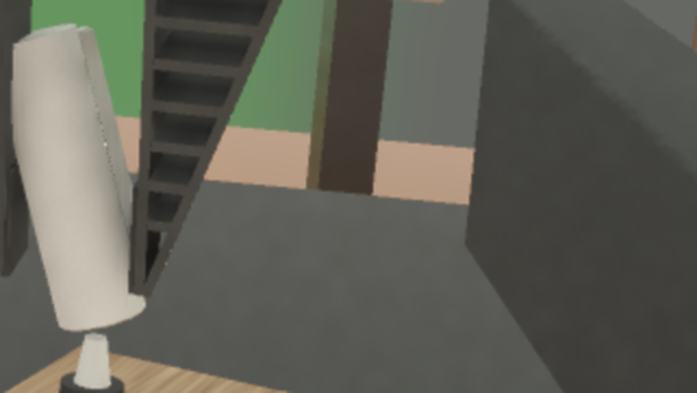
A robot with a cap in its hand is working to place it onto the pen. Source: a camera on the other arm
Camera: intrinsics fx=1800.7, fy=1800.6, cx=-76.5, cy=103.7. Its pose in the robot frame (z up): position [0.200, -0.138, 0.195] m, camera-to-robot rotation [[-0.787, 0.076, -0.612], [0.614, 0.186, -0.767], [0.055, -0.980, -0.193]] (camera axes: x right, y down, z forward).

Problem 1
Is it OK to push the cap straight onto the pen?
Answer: No. Swing the cap's back end 18° to the right and 3° nearer to the camera, pivoting on its lower end. Shift the cap 1 mm to the left and 4 mm nearer to the camera. Then guide it straight on.
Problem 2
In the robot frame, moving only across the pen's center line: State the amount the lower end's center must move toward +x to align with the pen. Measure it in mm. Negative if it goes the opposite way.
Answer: 3
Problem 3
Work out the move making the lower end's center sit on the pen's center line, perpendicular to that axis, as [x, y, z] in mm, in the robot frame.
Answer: [3.3, 2.2, 0.0]
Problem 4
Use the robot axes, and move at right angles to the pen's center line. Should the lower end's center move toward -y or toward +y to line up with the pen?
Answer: +y
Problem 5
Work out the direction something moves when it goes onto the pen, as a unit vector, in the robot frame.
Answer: [0.00, 0.00, -1.00]
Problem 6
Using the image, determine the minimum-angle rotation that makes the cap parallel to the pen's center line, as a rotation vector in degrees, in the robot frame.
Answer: [-14, -11, 0]
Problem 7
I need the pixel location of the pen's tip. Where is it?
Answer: [95, 337]
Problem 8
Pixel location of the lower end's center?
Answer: [102, 316]
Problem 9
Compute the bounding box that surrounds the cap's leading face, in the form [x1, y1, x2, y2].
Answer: [59, 301, 145, 331]
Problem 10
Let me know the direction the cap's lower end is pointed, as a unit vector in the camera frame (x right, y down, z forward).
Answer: [0.25, 0.96, 0.11]
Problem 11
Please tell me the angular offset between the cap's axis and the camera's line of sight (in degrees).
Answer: 76°
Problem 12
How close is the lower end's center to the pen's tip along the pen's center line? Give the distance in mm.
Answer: 2 mm
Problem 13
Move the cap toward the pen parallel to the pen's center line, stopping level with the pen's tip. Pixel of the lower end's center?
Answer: [101, 329]
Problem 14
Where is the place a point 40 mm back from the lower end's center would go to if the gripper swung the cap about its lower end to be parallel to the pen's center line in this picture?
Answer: [121, 65]
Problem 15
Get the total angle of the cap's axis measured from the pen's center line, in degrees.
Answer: 18°
